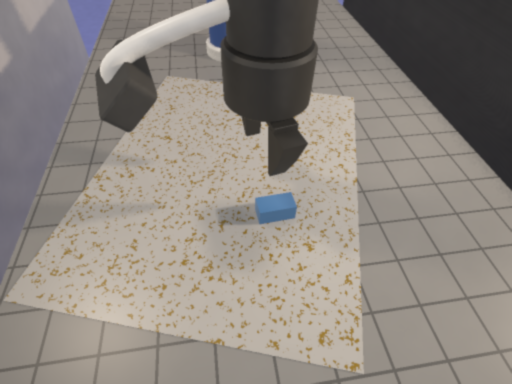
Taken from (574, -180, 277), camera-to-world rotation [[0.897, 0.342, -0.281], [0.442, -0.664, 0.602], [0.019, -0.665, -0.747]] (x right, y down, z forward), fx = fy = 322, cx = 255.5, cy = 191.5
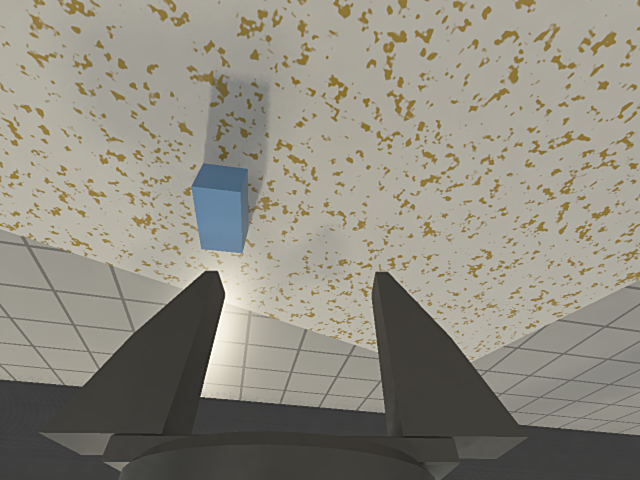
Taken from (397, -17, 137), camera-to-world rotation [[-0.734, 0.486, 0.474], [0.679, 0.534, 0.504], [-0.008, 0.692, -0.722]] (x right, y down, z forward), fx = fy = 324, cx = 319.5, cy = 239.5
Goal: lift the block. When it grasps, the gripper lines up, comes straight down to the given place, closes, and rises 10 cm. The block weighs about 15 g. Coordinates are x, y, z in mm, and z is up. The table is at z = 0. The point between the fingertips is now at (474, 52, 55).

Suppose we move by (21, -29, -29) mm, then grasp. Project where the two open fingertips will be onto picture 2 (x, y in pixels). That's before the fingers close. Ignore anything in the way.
(155, 221) and (289, 221)

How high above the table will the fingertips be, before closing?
25 mm

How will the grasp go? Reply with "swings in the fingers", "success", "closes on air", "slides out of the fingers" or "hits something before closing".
closes on air

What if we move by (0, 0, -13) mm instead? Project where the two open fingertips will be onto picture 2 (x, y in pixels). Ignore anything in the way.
(229, 257) and (369, 258)

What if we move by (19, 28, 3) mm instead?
(245, 332) and (376, 333)
